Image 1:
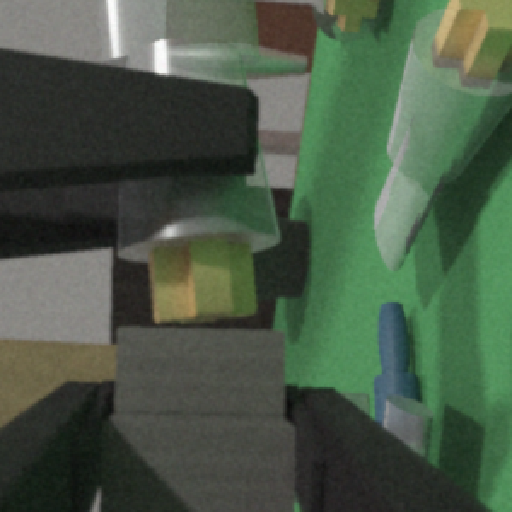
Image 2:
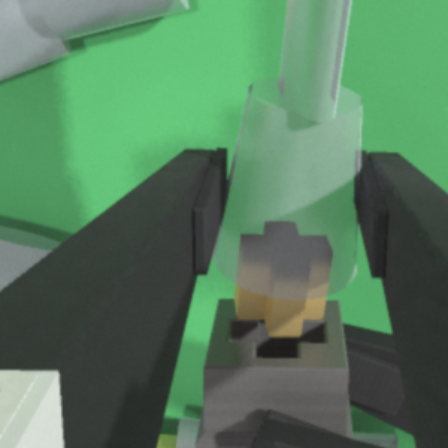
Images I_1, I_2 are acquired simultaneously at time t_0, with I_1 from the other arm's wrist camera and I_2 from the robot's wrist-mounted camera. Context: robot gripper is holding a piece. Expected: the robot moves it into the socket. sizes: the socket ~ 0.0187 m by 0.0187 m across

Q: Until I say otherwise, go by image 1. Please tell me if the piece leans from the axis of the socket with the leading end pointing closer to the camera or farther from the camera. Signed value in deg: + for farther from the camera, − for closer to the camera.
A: +6
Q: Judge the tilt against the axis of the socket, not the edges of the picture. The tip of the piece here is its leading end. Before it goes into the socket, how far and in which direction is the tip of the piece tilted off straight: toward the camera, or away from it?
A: 6° away from the camera
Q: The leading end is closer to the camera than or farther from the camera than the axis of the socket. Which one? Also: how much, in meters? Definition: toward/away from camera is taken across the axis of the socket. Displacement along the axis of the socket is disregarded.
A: 0.000 m
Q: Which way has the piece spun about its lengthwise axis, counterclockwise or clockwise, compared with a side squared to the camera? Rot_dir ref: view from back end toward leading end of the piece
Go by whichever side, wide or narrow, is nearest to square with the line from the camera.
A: counterclockwise
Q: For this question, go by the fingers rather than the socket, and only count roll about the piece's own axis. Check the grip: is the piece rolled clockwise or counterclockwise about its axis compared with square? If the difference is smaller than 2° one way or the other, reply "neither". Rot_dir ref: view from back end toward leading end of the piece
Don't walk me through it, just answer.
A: counterclockwise
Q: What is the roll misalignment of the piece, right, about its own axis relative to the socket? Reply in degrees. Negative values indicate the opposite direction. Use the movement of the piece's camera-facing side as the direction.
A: +10
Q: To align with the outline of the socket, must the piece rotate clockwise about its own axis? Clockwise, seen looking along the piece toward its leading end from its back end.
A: yes
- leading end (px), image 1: [205, 318]
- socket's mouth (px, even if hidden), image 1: [200, 340]
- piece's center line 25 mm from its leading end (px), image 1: [192, 174]
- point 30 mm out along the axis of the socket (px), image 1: [205, 172]
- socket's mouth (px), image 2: [277, 330]
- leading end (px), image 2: [277, 310]
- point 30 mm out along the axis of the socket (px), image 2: [279, 184]
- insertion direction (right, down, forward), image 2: [-0.01, 0.97, 0.23]
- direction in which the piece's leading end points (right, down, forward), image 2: [-0.11, 0.94, 0.33]
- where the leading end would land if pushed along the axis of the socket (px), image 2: [277, 328]
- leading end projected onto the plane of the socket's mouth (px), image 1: [204, 341]
